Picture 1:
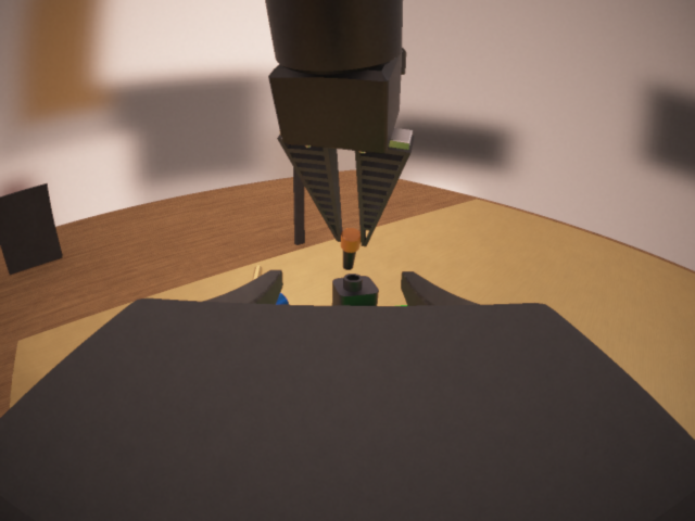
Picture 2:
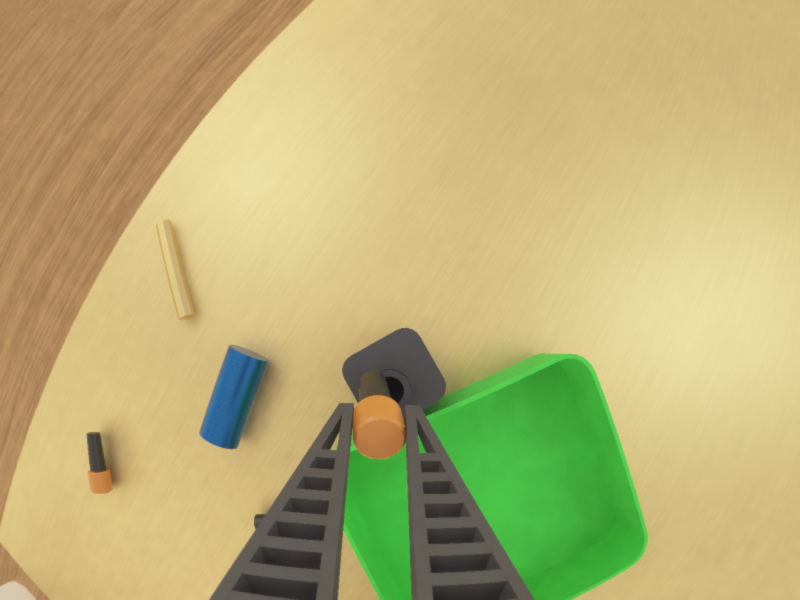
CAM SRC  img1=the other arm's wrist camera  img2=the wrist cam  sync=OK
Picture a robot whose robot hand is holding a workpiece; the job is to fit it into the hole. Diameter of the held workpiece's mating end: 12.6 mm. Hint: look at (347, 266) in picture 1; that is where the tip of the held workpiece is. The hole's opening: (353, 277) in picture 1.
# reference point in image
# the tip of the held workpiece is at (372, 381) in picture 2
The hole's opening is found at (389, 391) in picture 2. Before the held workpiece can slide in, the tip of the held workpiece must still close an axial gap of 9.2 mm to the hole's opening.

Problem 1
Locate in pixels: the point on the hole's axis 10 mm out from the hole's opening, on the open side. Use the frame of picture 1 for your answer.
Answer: (353, 268)

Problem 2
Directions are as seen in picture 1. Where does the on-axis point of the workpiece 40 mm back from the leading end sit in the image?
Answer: (351, 236)

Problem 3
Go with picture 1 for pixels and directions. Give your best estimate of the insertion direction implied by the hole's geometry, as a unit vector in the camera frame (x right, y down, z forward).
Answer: [-0.03, 0.91, 0.41]

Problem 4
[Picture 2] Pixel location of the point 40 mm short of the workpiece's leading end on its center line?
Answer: (379, 434)

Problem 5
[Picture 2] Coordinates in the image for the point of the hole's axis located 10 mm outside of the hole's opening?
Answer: (388, 393)

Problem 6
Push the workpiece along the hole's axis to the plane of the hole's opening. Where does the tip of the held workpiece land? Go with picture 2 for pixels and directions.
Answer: (374, 380)

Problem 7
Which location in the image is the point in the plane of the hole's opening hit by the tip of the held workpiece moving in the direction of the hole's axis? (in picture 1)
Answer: (347, 274)

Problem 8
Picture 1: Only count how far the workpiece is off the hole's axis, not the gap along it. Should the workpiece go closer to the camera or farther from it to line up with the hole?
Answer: Closer

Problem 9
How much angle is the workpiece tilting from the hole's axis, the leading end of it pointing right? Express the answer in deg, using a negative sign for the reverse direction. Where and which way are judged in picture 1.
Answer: -3

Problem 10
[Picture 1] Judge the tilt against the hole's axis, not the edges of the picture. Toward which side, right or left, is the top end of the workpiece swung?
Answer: right

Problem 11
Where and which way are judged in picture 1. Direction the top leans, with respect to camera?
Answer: Toward the camera.

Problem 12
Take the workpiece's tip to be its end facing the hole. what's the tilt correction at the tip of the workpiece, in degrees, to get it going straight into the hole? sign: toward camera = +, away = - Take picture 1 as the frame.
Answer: +23°

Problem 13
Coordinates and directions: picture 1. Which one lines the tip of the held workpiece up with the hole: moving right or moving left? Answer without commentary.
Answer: Right

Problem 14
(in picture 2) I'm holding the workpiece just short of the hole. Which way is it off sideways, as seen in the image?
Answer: Left.

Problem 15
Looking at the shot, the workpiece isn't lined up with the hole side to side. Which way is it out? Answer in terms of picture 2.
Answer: Left
